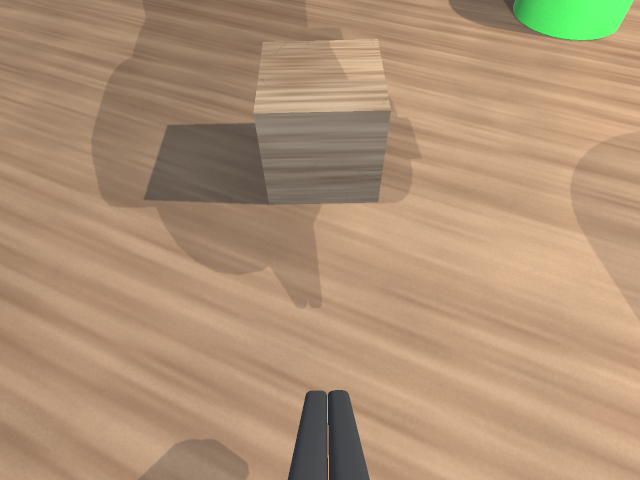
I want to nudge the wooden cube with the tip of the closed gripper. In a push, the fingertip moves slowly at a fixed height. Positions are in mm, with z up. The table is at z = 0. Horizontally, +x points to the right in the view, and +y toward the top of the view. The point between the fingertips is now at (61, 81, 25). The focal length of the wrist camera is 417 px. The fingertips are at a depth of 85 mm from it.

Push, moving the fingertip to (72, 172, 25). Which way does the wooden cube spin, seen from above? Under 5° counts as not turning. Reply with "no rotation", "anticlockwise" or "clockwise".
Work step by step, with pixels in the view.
The push goes from (327, 412) to (355, 126).
In the view, it goes mostly up.
The center of mass is at (322, 124). Projected to the push's height, it's at (321, 112).
The push's line passes right of the center of mass.
Pushing up, right of the center of mass, turns it counterclockwise.
Answer: anticlockwise

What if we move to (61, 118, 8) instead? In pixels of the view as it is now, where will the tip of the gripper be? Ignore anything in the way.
(326, 291)

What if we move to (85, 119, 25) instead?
(417, 255)
